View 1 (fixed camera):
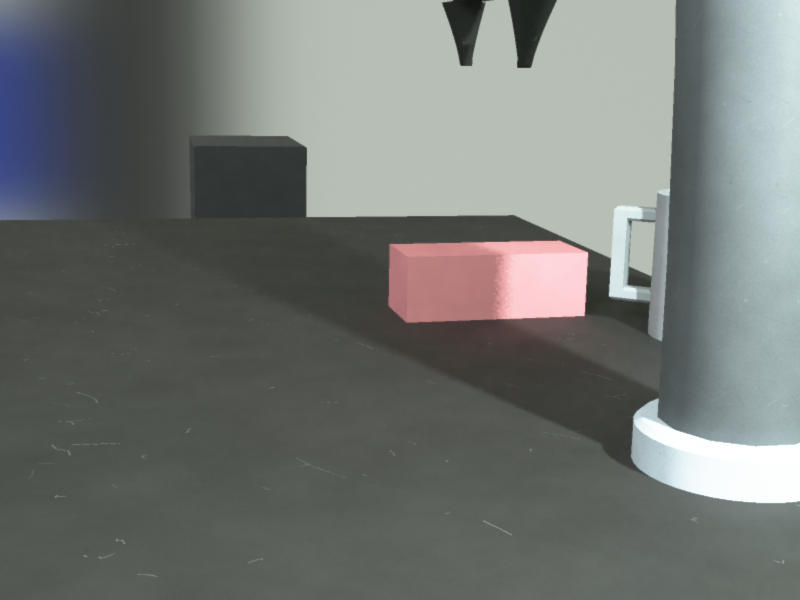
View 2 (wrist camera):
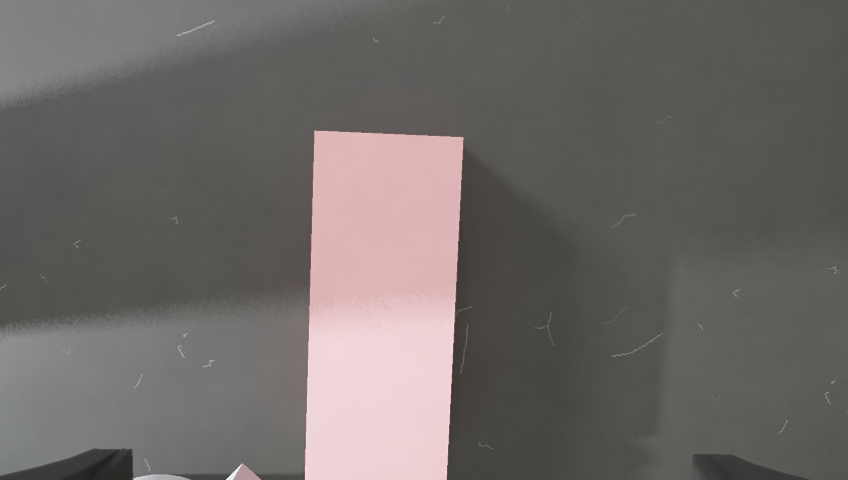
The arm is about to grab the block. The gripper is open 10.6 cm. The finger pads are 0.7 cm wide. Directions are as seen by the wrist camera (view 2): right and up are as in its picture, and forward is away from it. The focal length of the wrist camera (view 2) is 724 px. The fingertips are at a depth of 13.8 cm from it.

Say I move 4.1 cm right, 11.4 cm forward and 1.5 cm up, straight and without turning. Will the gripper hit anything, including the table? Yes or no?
No

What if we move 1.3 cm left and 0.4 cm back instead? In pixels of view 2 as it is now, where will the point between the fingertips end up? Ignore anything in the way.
(344, 475)

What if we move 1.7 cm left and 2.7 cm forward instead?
(339, 430)

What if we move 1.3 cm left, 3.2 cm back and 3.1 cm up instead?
(320, 327)

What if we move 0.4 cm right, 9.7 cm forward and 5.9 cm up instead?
(430, 192)
